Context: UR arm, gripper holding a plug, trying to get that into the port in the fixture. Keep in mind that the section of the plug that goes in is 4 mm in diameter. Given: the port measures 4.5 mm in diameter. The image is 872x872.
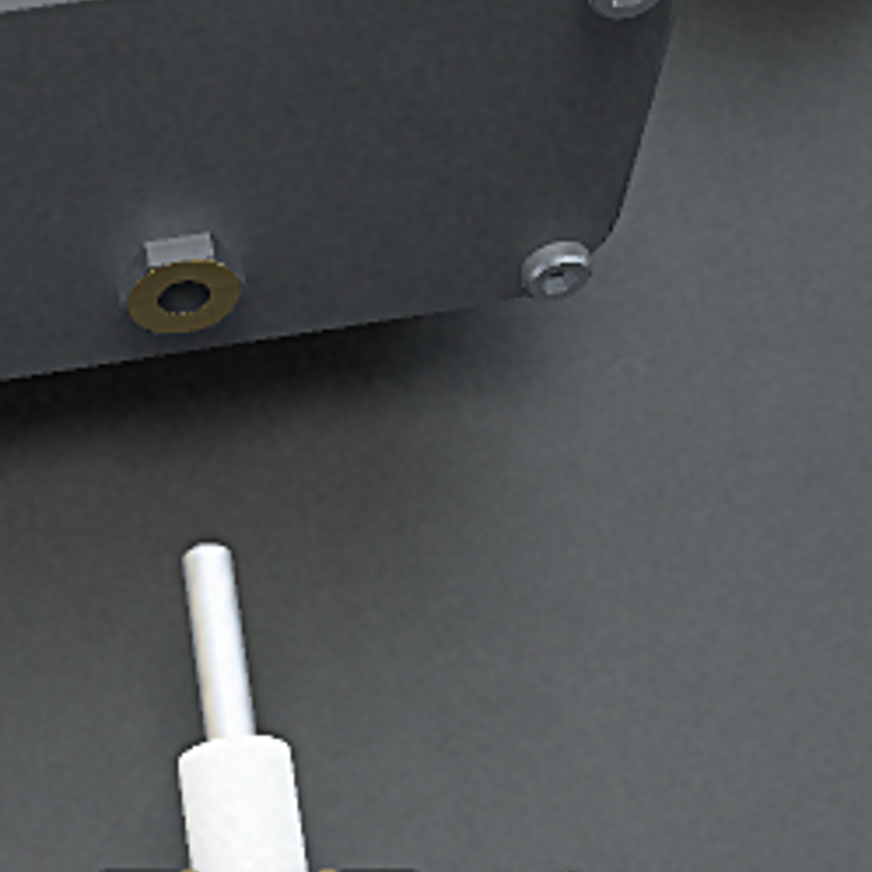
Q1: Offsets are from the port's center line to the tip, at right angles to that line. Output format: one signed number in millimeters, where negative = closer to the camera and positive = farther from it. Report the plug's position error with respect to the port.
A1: 1

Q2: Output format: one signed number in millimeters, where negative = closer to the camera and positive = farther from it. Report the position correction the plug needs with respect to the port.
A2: -1

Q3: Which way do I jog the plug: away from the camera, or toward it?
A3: toward

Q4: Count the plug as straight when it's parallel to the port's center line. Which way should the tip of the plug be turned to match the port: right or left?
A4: Left

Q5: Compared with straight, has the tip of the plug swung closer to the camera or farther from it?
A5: closer

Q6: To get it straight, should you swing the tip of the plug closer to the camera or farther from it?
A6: farther

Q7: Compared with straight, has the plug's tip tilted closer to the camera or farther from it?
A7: Closer to the camera.

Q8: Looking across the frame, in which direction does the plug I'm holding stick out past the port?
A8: To the left.
